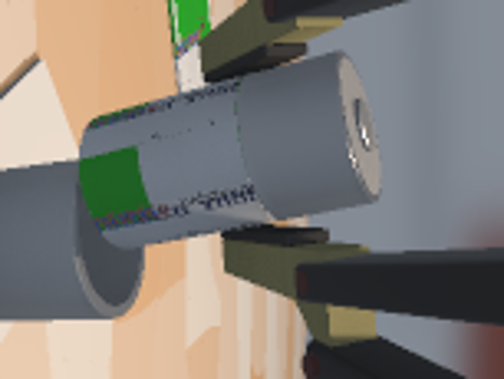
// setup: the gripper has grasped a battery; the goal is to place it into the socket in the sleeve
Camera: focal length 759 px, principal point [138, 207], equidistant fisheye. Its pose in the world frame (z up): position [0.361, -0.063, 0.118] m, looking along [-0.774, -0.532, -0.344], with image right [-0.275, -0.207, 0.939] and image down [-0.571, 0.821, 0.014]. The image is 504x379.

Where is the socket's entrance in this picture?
[112, 236]
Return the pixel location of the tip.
[116, 182]
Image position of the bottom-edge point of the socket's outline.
[119, 305]
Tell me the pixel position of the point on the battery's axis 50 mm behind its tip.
[313, 136]
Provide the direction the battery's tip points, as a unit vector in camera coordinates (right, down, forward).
[-0.86, 0.18, 0.48]
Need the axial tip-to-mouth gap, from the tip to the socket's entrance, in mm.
3 mm
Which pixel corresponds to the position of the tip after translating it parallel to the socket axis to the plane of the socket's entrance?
[105, 183]
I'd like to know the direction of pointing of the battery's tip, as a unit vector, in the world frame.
[-0.24, 0.07, -0.97]
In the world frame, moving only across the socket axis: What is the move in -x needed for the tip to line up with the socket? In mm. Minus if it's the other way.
9
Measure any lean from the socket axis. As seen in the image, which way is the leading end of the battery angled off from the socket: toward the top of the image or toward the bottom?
bottom
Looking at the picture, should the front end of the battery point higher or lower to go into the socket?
higher
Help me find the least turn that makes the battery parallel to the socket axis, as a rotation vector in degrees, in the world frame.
[-2, -7, 0]
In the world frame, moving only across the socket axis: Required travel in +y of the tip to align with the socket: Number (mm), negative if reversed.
10
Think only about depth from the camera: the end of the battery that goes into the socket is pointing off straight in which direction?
Away from the camera
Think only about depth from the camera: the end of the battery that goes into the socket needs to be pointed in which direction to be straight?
Toward the camera
